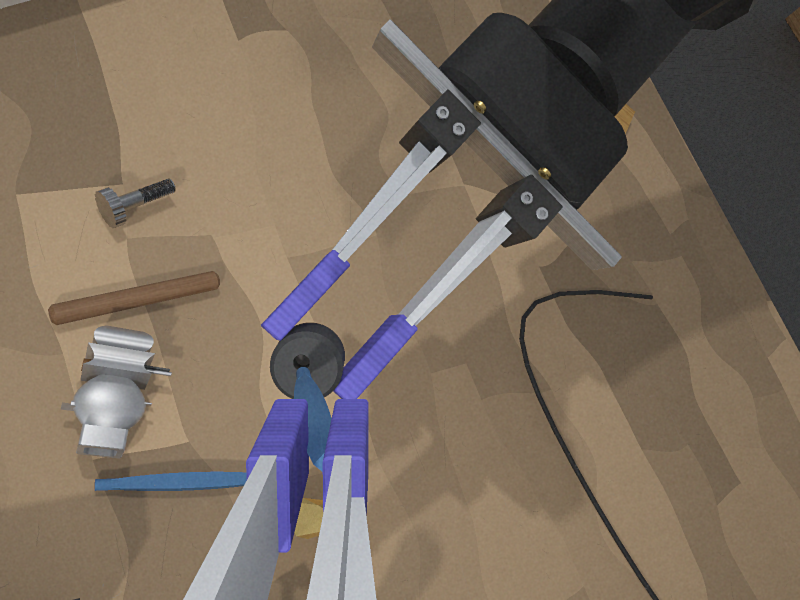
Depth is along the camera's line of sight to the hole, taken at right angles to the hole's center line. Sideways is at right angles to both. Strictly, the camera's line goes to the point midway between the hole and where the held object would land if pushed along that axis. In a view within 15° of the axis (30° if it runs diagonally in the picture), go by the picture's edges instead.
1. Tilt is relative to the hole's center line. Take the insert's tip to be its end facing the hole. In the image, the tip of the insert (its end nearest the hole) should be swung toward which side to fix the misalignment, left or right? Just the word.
right

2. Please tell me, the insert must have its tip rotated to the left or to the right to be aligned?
To the right.

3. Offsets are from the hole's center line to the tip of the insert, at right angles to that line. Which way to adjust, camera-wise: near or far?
Near.

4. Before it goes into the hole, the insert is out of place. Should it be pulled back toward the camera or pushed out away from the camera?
Pulled back

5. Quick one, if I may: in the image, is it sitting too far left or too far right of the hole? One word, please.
right

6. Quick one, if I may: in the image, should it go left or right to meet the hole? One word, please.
left
